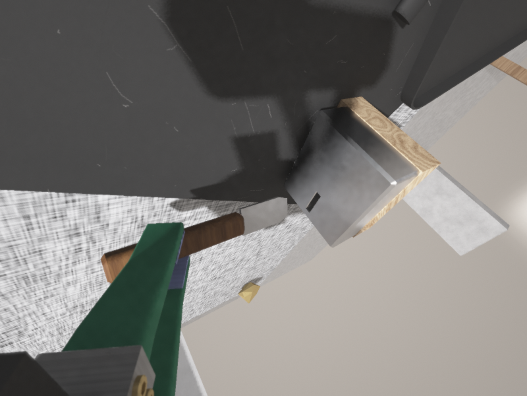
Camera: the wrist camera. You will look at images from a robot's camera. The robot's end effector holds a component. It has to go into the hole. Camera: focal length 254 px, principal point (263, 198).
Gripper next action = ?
Tilt the component's rear end 2 degrees down in the image and 4 degrees away from the camera, pivoting on its tip. Turn it 37 degrees clockwise, as seen from its rear end. Move the component 0.47 cm down in the image and 0.51 cm away from the camera. Then push it straight in.
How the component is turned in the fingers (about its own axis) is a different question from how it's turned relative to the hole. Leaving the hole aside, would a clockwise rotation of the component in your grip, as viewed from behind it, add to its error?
No
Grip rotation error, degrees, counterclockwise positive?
+15°
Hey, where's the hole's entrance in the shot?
(312, 202)
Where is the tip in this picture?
(286, 206)
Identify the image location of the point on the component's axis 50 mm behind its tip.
(227, 227)
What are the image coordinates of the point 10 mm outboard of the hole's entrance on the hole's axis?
(303, 206)
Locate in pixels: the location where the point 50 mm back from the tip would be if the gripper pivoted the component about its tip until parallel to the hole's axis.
(226, 230)
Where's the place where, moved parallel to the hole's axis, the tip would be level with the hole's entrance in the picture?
(314, 195)
